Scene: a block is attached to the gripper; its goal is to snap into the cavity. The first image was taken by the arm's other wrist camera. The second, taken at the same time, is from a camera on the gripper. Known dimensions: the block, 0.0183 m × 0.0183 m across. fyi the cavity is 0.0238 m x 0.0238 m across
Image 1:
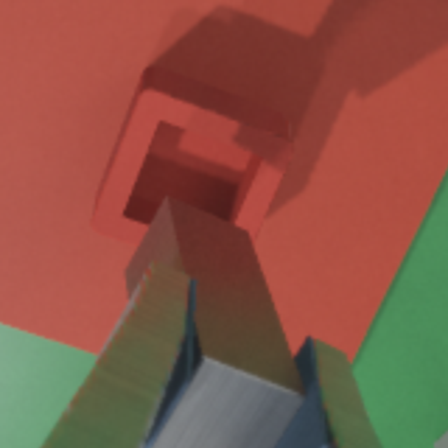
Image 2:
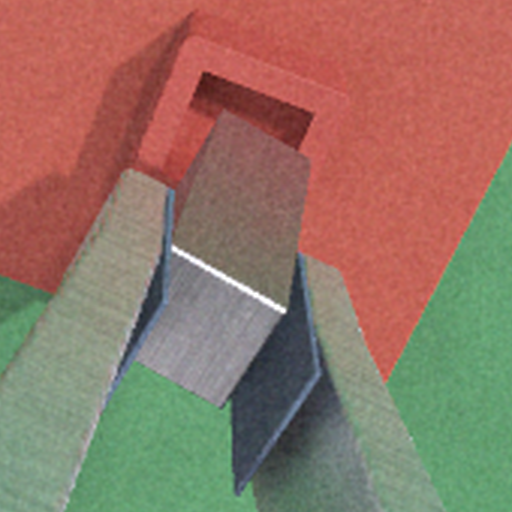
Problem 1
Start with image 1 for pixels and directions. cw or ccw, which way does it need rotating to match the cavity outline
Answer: ccw
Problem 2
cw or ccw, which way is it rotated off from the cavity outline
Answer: cw
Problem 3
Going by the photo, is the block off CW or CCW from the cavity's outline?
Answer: It's off 7° CW.
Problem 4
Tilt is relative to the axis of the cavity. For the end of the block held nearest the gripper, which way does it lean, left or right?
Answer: right
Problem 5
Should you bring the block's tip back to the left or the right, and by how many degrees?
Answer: The right, 6°
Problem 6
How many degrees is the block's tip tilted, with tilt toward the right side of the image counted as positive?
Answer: -6°
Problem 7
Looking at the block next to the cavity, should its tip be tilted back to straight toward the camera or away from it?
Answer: Its tip should be tilted back away from the camera.
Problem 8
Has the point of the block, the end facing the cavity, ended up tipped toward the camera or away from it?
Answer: Toward the camera
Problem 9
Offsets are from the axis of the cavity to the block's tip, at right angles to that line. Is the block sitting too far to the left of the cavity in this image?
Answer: Yes
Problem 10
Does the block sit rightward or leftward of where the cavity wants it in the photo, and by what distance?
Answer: Leftward, 1.3 mm
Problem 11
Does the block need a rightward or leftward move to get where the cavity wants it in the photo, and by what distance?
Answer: Rightward, 1.3 mm
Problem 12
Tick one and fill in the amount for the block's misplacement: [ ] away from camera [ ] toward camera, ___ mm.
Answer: Away from camera, 4.1 mm
